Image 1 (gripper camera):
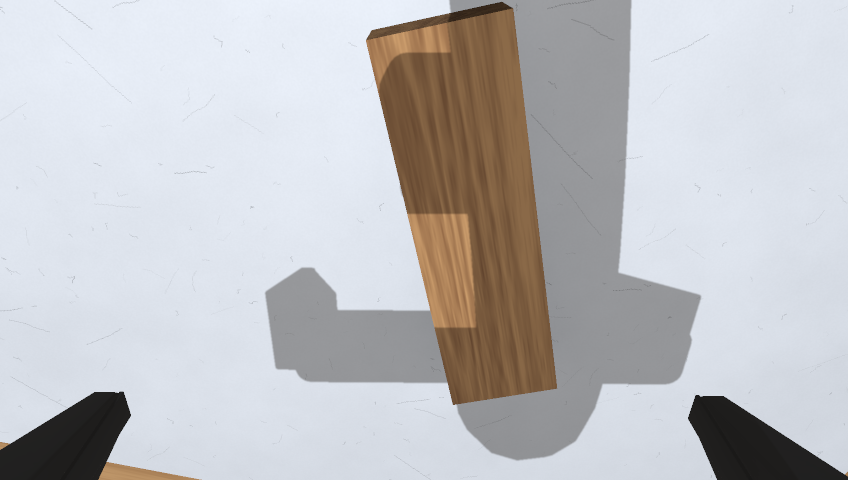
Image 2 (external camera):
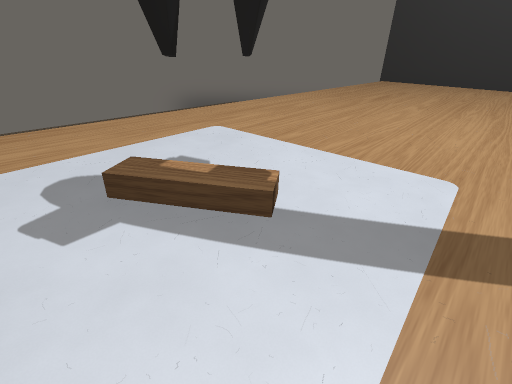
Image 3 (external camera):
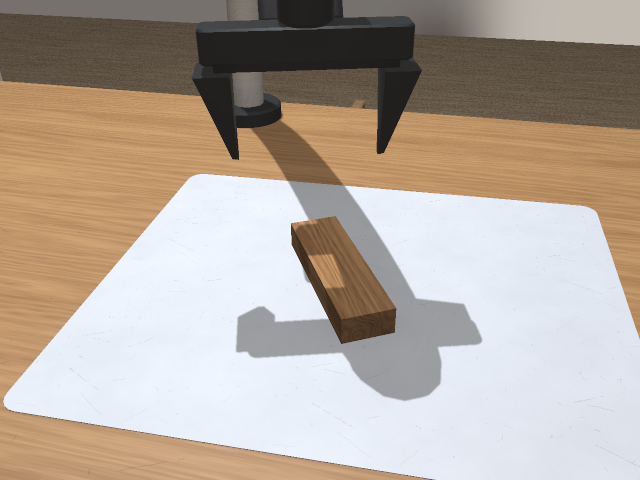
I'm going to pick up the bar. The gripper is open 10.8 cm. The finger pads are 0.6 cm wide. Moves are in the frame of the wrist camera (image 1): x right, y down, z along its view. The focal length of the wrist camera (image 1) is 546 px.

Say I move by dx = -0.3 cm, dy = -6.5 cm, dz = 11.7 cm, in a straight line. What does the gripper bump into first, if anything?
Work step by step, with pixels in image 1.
Path of the gripper's tip: (412, 404) to (409, 159)
Height above the table: 11.6 cm to -1.8 cm
After 11.6 cm, a finger hits the table at (554, 170).
Answer: The table

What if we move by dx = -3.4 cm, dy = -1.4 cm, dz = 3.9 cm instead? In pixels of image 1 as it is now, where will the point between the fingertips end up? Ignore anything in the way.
(284, 306)

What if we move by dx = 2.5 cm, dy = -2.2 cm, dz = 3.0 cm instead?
(515, 278)

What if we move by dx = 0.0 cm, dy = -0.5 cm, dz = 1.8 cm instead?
(413, 359)

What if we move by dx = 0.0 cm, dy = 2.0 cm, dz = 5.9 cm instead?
(416, 411)

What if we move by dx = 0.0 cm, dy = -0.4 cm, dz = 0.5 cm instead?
(412, 377)

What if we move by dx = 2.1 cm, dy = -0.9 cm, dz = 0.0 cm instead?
(521, 357)
